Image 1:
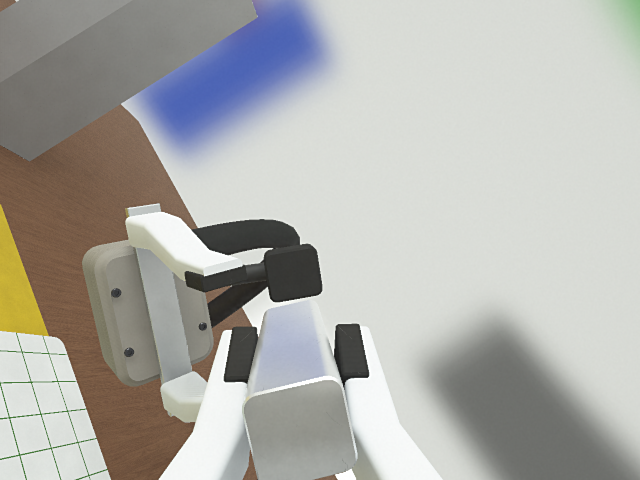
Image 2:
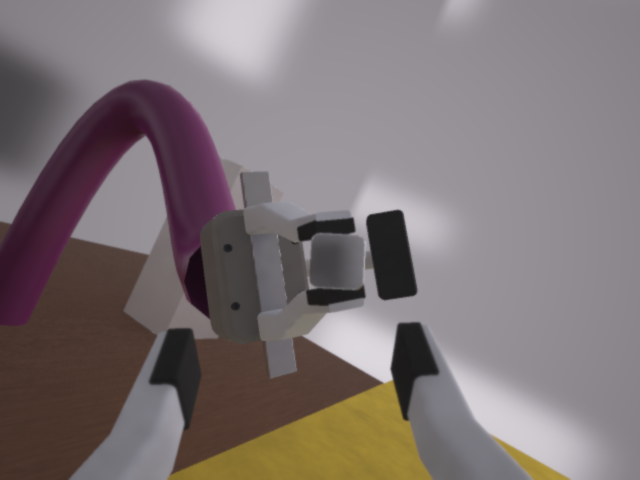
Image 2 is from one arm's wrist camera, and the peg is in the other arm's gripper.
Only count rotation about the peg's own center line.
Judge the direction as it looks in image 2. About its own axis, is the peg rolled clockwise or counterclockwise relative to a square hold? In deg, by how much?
11° clockwise
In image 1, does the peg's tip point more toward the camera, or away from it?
away
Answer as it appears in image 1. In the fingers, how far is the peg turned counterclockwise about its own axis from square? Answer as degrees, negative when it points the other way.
11
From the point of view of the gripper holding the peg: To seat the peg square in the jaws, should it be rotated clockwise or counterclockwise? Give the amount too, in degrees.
11° clockwise
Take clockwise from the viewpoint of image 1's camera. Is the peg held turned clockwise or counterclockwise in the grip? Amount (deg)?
11° counterclockwise
